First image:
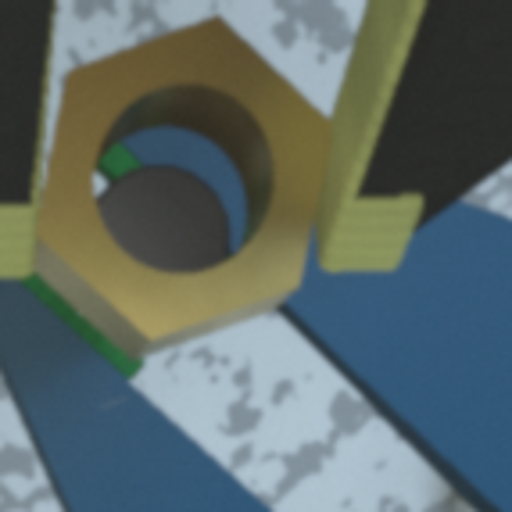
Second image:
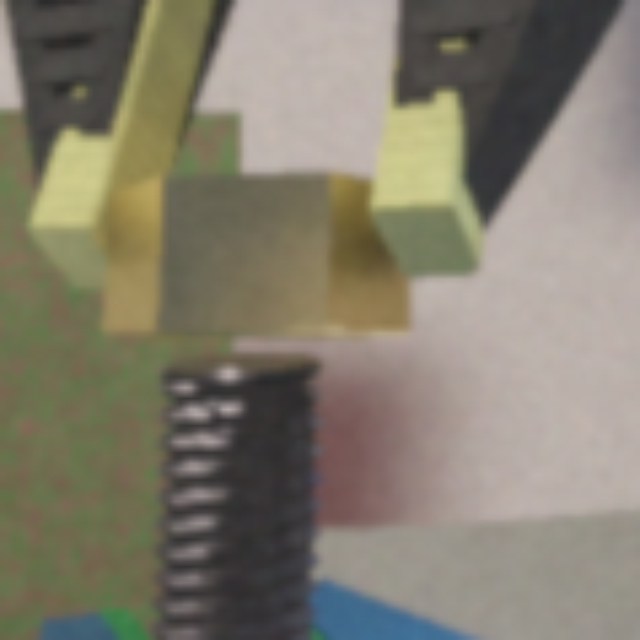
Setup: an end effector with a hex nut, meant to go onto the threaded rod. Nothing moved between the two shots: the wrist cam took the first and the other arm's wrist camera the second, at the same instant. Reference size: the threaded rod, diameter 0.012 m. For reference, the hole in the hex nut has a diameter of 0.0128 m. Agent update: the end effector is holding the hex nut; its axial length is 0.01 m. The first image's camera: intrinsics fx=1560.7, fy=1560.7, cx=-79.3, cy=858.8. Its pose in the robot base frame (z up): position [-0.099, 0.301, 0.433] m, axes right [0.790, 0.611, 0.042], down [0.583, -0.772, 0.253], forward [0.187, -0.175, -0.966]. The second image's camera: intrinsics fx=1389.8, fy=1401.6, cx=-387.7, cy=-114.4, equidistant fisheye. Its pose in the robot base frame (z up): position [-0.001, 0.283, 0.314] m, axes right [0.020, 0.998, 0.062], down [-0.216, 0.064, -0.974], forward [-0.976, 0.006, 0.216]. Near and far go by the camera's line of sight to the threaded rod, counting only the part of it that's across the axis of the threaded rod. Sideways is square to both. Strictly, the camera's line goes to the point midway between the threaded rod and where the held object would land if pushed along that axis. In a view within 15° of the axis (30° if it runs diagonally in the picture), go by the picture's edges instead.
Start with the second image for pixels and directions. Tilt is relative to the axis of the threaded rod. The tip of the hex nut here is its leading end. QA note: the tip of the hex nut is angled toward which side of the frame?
Left

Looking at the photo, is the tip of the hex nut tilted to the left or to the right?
To the left.

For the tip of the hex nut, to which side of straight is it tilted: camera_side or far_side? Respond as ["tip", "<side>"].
["tip", "camera_side"]

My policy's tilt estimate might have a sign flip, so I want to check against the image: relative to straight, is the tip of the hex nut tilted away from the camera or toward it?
The tip is tilted toward the camera.

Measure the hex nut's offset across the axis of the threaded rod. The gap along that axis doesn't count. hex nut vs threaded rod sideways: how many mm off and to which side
1.0 mm, right

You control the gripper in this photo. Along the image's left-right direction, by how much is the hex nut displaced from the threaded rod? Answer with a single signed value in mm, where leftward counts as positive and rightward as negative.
-1.0 mm

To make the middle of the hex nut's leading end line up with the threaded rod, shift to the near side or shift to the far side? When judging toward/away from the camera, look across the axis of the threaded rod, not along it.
near side

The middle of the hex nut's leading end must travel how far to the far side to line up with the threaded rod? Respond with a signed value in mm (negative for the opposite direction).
-1.6
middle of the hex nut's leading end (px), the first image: (163, 215)
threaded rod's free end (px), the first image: (157, 243)
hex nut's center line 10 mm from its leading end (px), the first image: (183, 180)
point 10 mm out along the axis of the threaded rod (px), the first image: (176, 230)
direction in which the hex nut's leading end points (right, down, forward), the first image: [0.01, -0.16, 0.99]
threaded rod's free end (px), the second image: (241, 361)
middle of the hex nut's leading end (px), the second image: (255, 337)
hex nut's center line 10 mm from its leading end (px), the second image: (259, 194)
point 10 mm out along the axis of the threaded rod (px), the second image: (240, 215)
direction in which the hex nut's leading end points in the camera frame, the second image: [-0.10, 0.94, -0.31]
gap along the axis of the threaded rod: 1.5 mm
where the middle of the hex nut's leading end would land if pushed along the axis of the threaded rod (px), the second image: (255, 358)
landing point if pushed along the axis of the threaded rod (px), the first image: (160, 217)

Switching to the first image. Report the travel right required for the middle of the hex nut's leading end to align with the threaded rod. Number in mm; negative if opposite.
-0.2

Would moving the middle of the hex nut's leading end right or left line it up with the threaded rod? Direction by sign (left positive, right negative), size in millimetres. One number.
0.2
